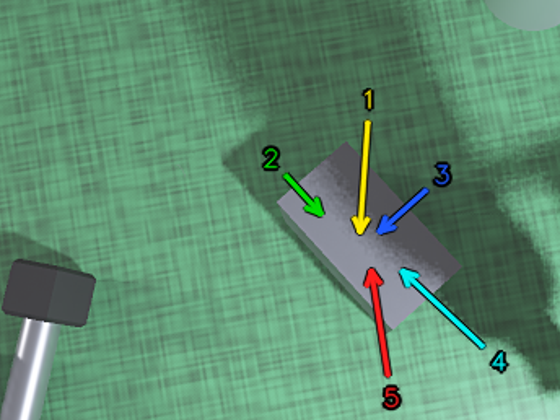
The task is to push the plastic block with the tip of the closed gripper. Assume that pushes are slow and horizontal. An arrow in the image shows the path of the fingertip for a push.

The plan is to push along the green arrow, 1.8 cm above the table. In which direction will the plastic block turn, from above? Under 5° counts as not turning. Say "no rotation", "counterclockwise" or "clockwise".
no rotation
